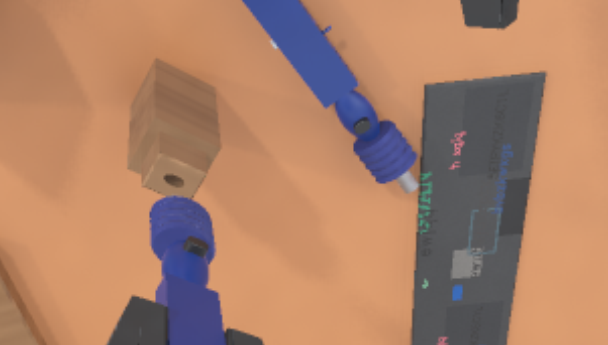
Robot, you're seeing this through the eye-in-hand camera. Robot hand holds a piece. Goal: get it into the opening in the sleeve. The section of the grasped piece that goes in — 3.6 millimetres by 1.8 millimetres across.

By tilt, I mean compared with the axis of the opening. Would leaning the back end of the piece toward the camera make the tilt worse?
Yes
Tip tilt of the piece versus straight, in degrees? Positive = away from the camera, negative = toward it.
+5°
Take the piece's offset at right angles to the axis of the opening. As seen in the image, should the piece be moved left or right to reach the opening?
Left
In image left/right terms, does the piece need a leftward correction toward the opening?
Yes
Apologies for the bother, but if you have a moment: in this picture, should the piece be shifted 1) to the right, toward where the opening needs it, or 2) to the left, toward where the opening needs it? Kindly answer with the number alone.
2
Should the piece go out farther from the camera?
Yes
